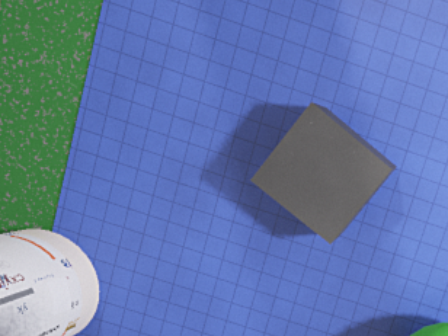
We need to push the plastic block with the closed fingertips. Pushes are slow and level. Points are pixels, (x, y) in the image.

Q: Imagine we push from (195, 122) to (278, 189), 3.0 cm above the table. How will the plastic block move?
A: It slides, and turns counterclockwise by about 25° (seen from above).

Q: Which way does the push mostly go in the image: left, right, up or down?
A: right
